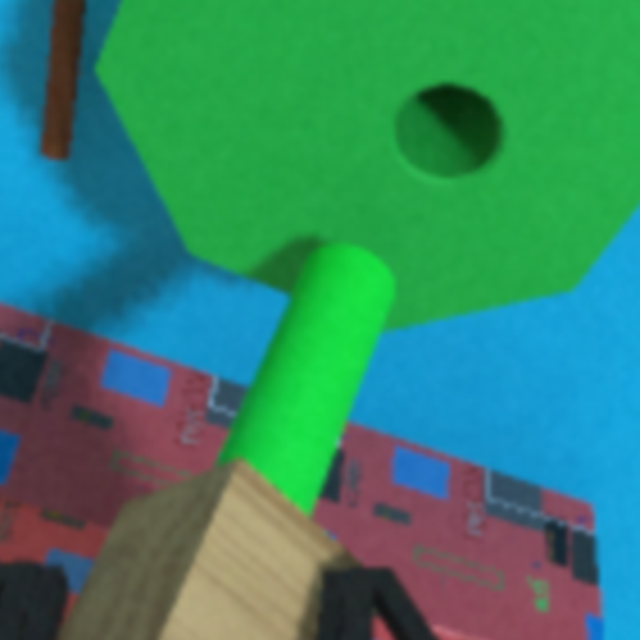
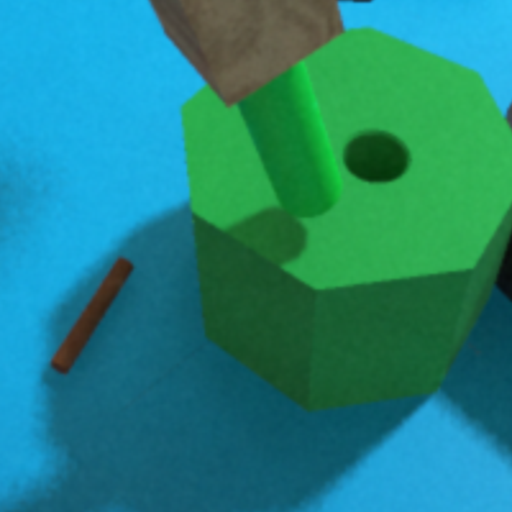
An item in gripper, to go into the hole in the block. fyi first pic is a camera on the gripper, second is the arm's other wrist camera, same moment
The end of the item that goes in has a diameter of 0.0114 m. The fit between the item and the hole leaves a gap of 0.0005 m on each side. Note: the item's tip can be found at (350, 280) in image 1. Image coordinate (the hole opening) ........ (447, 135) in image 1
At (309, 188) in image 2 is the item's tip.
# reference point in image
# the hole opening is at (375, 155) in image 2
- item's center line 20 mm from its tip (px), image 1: (299, 402)
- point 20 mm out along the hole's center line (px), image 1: (444, 238)
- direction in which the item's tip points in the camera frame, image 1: [0.24, -0.76, 0.61]
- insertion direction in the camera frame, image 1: [0.01, -0.70, 0.71]
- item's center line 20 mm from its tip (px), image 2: (282, 116)
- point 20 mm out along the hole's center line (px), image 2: (385, 79)
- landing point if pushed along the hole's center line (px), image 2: (307, 215)
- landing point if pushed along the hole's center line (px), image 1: (353, 243)
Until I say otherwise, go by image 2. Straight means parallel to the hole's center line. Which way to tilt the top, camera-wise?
Away from the camera.
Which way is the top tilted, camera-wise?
Toward the camera.
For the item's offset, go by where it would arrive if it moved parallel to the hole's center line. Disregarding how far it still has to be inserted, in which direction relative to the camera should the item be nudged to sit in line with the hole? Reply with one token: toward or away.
away
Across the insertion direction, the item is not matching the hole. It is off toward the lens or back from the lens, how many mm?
Toward the lens, 15.7 mm.
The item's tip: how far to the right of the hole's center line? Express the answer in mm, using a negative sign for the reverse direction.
-11.1
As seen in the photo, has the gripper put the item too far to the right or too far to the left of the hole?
It has put it too far to the left.
